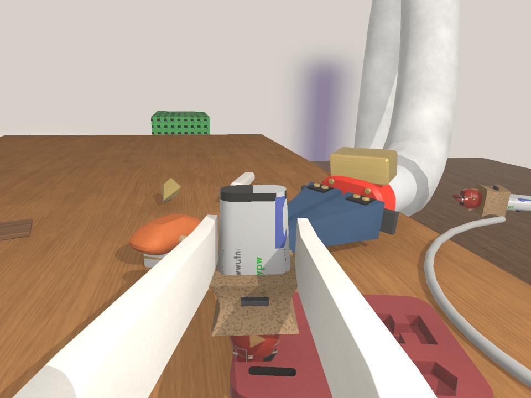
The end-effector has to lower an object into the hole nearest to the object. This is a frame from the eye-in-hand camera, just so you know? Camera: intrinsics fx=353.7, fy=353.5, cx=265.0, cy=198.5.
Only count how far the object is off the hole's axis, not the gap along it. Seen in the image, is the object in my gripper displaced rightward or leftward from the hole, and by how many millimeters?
Leftward, 7.7 mm
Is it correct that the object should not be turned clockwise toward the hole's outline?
No
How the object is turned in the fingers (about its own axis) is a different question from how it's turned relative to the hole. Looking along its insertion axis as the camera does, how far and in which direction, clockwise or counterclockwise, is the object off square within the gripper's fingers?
It's 4° counterclockwise off square in the fingers.
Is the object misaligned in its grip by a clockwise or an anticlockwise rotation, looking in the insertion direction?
Anticlockwise
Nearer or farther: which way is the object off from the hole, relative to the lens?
Farther
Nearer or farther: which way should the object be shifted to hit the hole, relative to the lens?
Nearer
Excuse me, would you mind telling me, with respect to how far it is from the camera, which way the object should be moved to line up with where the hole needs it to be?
Nearer the camera
